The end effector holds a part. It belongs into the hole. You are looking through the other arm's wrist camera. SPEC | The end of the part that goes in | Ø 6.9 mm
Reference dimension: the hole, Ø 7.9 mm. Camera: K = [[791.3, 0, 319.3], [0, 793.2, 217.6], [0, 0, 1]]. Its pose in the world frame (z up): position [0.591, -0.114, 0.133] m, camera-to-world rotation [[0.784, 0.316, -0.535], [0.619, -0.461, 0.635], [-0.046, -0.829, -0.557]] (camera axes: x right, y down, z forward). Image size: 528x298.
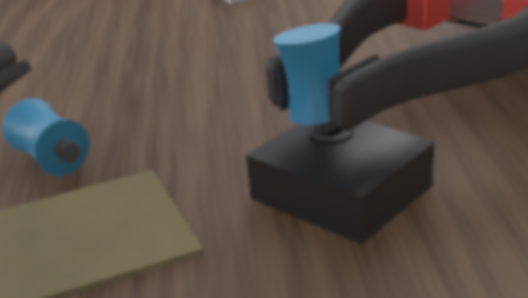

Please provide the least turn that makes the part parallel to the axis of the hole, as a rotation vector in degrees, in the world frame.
[1, 10, 0]
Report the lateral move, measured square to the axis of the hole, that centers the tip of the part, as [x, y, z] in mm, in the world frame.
[-1.9, 5.5, 0.0]
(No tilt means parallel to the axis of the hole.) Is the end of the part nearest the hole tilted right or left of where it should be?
right
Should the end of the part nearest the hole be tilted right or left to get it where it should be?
left
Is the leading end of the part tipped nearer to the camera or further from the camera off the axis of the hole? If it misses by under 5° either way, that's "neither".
Nearer
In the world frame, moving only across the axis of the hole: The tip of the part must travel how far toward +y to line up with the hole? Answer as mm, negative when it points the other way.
5.5
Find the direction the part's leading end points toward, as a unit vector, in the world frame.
[0.18, -0.02, -0.98]
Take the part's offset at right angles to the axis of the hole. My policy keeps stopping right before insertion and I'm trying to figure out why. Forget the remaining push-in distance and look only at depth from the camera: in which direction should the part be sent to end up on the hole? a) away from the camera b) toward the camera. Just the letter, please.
a
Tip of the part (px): [324, 129]
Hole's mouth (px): [330, 130]
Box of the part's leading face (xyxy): [312, 125, 335, 133]
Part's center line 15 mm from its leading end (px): [315, 82]
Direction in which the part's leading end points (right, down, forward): [0.17, 0.88, 0.44]
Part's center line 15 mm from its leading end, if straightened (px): [321, 84]
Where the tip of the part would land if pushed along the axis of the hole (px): [324, 138]
